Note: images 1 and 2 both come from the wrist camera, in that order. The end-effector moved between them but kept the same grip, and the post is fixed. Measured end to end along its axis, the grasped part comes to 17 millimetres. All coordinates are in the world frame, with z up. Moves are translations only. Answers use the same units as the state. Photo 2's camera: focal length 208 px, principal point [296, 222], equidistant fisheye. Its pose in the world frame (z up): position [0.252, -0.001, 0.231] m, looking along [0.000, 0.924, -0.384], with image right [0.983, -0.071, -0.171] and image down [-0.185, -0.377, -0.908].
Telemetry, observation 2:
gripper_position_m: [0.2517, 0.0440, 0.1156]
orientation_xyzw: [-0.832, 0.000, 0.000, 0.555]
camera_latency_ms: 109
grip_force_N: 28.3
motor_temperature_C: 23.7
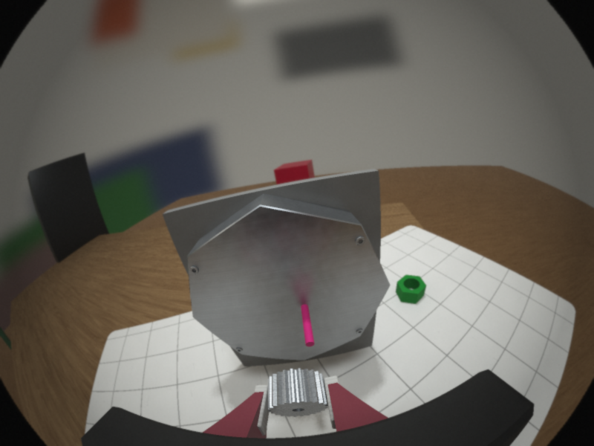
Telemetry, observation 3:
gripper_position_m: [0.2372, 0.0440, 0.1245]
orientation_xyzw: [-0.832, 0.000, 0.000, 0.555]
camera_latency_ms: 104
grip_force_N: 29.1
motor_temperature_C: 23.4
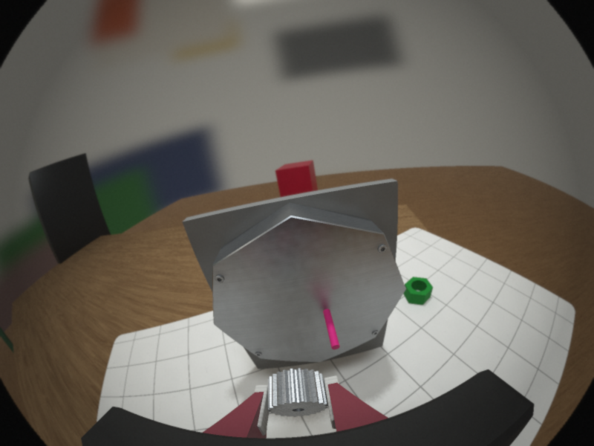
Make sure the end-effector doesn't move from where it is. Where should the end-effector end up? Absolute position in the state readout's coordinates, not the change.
[0.2372, 0.0440, 0.1245]

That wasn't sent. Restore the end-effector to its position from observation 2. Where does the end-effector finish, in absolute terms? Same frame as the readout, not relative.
[0.2517, 0.0440, 0.1156]
